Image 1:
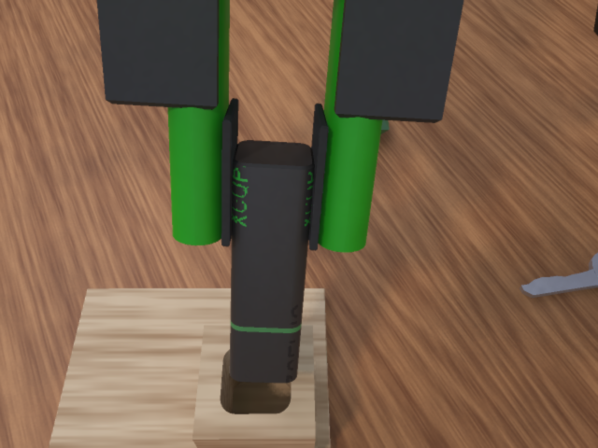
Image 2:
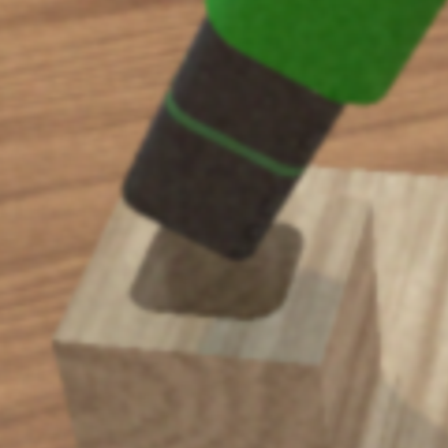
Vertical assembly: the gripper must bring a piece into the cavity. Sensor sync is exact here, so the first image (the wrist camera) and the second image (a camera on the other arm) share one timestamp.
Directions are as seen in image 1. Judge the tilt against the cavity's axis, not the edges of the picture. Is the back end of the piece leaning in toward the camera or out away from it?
away
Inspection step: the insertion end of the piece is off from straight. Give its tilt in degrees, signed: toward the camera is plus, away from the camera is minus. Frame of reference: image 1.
28°
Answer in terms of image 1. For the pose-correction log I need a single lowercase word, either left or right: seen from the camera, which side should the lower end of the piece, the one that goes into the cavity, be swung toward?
right
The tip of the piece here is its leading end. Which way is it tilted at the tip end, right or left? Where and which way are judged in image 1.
left
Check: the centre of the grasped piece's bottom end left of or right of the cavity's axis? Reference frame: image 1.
Right
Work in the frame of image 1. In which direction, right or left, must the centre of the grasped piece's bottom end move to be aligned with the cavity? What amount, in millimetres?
Left, 2.9 mm
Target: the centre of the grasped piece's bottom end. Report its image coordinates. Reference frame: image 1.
(264, 361)
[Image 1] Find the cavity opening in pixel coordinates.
(256, 378)
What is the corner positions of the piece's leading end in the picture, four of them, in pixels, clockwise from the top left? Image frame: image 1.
(235, 341), (294, 343), (295, 383), (230, 381)
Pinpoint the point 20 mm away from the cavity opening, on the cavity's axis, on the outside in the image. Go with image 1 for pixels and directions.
(252, 353)
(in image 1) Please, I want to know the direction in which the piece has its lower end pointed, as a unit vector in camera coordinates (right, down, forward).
[-0.07, 0.90, 0.43]
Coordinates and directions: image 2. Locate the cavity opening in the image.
(218, 266)
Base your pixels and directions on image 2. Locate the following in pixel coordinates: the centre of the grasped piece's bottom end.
(200, 191)
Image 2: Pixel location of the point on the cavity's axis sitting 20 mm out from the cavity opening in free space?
(200, 139)
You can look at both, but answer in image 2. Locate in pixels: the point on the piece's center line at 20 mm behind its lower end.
(261, 82)
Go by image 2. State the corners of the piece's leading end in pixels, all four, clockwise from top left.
(157, 118), (277, 179), (244, 267), (117, 204)
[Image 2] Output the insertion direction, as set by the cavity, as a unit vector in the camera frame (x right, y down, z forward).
[0.02, 0.71, 0.70]
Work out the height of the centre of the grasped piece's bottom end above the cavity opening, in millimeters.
14.2 mm
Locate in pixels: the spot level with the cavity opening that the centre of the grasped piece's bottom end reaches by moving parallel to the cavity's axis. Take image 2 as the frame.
(213, 280)
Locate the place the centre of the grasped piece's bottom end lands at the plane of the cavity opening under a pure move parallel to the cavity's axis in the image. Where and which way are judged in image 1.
(266, 378)
